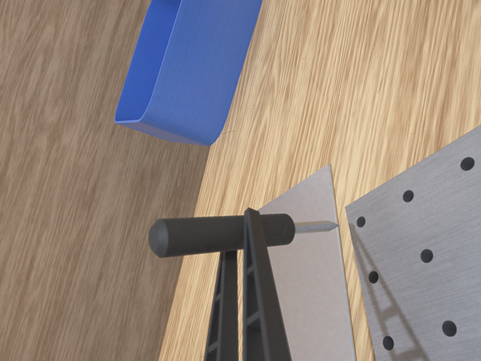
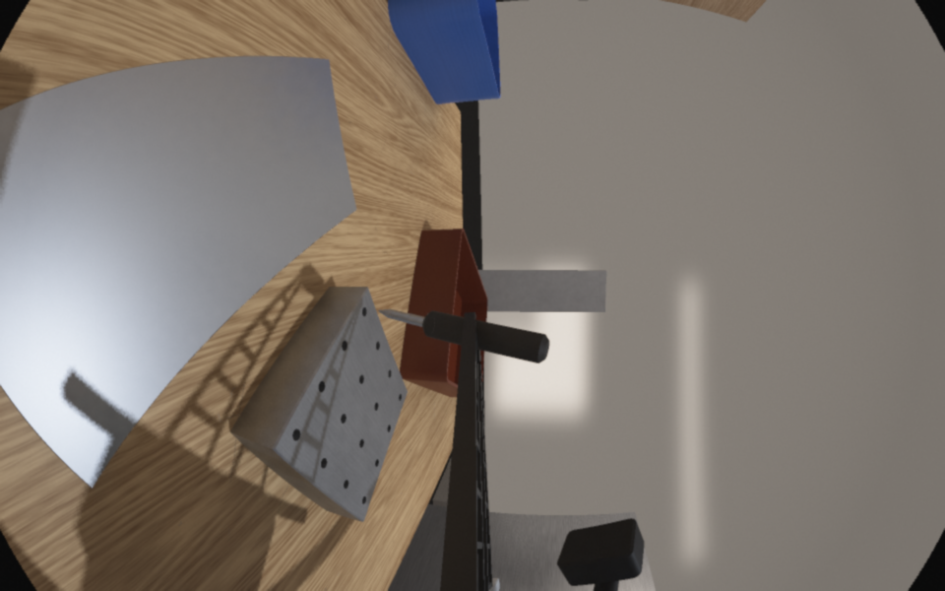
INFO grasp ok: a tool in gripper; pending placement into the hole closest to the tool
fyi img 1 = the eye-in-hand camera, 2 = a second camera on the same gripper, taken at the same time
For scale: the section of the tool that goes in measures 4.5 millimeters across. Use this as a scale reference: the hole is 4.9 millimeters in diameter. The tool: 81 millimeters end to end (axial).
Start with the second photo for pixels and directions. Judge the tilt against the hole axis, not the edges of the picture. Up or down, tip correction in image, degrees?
Down 10°

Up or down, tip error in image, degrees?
Up 10°

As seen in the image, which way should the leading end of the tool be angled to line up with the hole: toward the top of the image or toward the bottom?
bottom

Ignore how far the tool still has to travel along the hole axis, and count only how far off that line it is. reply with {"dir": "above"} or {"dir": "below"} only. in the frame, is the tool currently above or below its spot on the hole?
{"dir": "above"}

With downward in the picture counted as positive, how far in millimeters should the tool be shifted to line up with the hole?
+0.8 mm

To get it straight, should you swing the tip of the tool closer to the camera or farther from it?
closer

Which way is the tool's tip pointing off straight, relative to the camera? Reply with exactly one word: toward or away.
away

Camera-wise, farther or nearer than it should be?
Nearer

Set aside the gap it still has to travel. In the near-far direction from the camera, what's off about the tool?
It's too near the camera.

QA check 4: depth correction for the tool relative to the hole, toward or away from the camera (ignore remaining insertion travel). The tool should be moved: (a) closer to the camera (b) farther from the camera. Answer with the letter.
b
